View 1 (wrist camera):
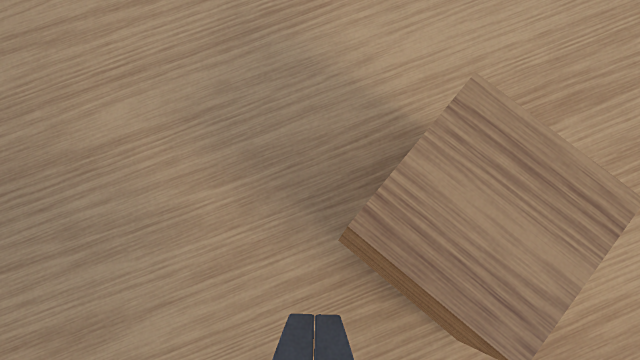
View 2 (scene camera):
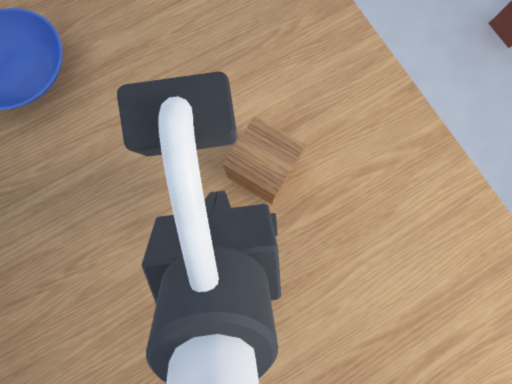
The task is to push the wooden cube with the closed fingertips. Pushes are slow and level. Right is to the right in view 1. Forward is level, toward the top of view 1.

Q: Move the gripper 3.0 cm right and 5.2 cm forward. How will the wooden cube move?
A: It slides, and turns clockwise by about 45° (seen from above).

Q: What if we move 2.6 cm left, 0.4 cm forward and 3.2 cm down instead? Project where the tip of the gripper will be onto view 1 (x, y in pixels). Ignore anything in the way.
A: [237, 297]

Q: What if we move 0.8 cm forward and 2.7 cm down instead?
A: [314, 285]

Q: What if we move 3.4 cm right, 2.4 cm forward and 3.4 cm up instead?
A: [479, 213]

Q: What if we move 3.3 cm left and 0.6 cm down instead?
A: [193, 318]

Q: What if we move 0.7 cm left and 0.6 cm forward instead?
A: [290, 295]
